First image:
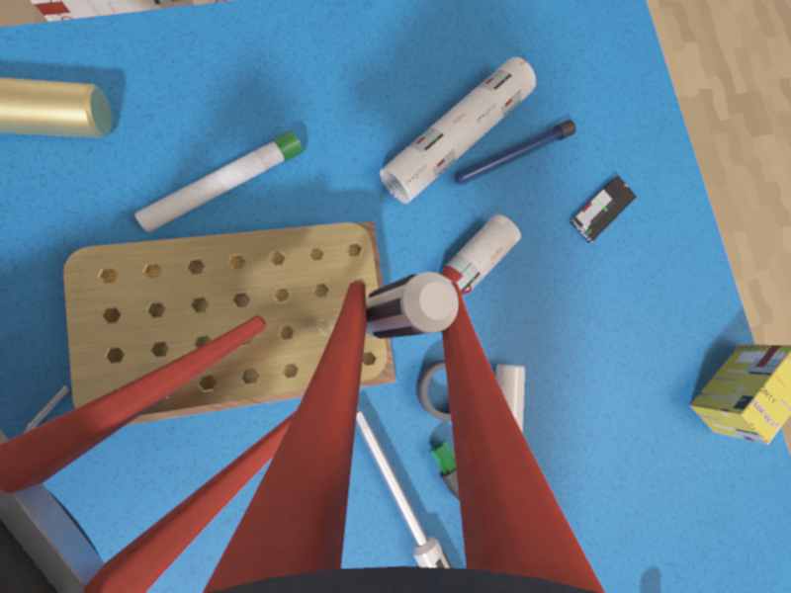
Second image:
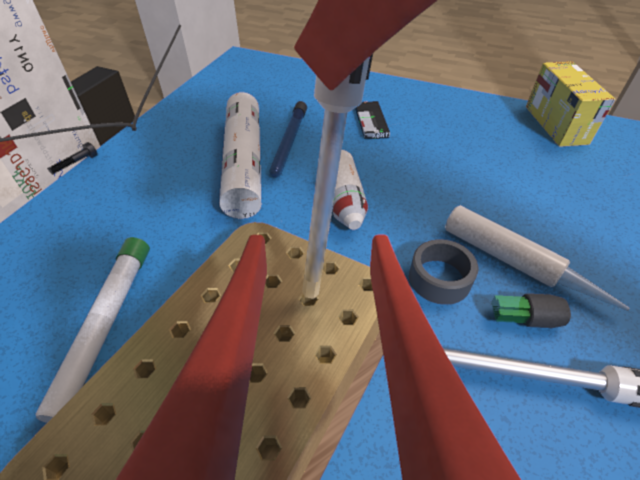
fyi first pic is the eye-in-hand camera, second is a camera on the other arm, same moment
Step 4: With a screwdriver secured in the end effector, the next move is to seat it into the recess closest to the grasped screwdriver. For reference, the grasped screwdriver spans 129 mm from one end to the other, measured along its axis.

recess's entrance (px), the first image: [325, 327]
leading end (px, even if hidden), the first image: [324, 329]
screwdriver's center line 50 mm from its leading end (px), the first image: [350, 322]
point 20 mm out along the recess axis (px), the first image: [325, 325]
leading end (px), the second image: [310, 293]
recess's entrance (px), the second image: [308, 298]
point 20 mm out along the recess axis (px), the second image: [308, 270]
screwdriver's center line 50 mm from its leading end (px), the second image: [324, 195]
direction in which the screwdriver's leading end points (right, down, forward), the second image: [-0.11, 0.79, 0.60]
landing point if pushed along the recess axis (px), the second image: [310, 300]
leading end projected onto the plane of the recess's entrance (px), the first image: [324, 329]
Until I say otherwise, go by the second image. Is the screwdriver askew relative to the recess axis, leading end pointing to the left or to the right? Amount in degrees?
left, 7°
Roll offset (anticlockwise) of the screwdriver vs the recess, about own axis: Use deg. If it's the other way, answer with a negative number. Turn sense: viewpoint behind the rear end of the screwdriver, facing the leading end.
-8
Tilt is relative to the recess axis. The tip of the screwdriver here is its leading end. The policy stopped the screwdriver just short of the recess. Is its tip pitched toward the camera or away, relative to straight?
Its tip is pitched toward the camera.
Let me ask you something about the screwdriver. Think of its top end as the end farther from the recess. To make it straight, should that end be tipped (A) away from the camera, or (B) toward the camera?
B
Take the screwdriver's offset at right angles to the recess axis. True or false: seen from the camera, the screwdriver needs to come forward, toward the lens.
False
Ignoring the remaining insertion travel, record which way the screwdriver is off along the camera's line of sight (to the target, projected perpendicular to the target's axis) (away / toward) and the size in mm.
Toward, 1 mm
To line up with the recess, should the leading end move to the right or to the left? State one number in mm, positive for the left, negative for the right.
1
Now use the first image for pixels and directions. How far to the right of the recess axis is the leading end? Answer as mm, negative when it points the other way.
0
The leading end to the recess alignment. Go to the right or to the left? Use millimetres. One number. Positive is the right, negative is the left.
0
